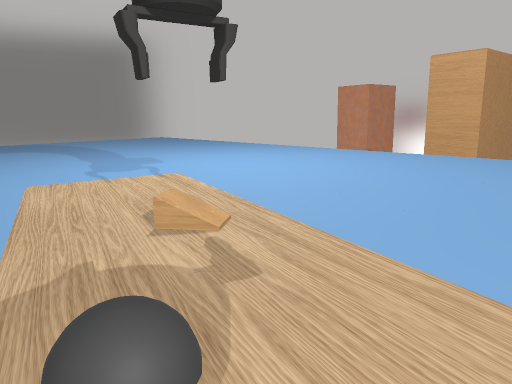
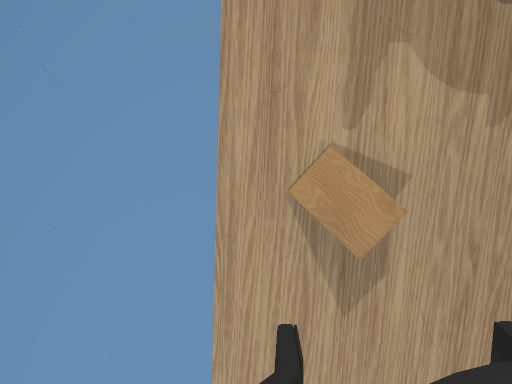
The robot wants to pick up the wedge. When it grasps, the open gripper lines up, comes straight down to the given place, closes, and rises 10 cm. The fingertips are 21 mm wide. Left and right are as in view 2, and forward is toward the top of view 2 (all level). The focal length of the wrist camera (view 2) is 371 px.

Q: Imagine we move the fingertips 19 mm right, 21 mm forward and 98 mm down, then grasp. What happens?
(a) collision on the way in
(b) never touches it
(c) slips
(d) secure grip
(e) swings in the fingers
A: c

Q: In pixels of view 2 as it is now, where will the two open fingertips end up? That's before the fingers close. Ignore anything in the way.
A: [313, 218] and [421, 216]
